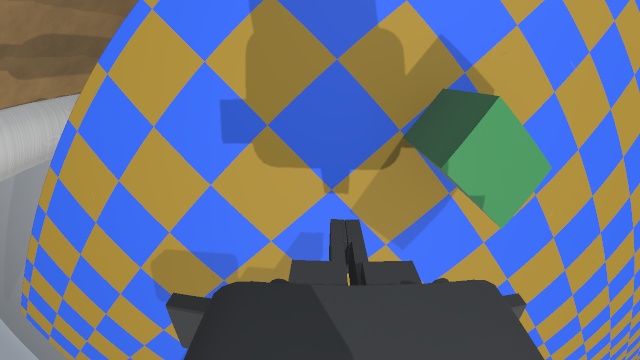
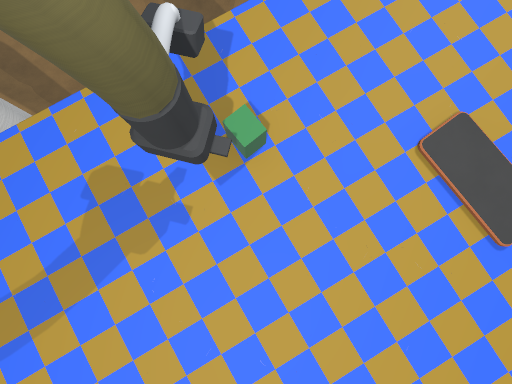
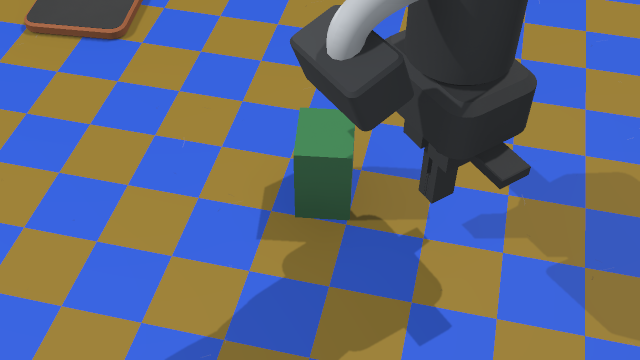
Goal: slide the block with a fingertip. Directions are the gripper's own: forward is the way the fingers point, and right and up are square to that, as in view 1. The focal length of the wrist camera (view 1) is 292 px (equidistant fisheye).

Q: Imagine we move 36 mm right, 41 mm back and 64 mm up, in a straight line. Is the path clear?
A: Yes

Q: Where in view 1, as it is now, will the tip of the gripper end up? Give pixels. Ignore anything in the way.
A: (520, 75)
